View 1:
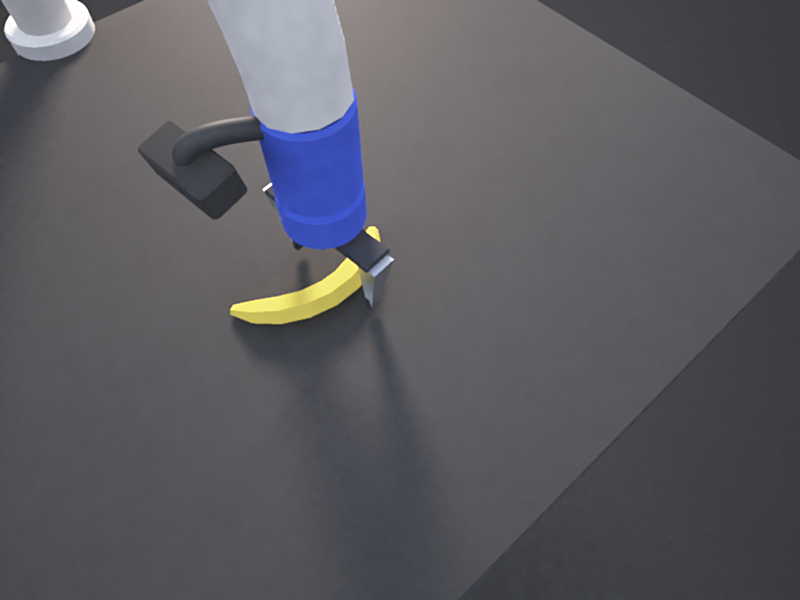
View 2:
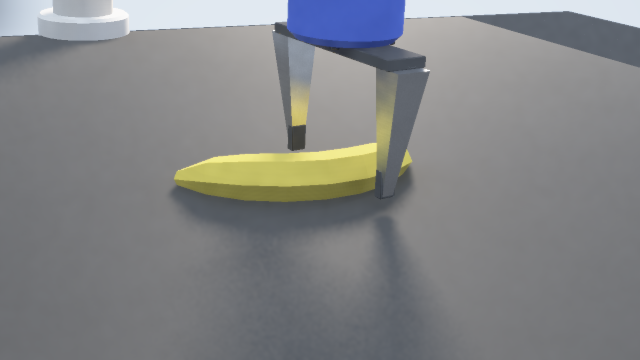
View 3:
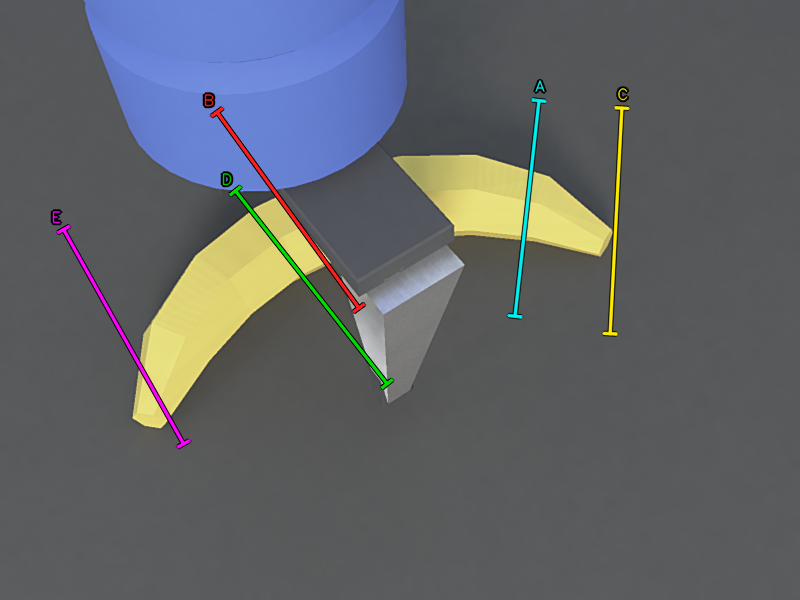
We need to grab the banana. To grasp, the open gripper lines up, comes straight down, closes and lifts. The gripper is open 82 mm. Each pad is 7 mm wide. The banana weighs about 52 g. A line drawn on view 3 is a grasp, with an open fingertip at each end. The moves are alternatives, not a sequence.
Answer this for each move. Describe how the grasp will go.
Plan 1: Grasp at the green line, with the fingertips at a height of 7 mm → It's held firmly, and lifts cleanly.
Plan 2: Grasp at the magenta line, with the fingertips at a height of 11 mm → It slips out of the fingers as they lift.
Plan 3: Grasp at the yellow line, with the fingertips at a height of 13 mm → The fingers miss it, and close on air.
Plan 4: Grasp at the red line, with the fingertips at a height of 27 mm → The fingers miss it, and close on air.
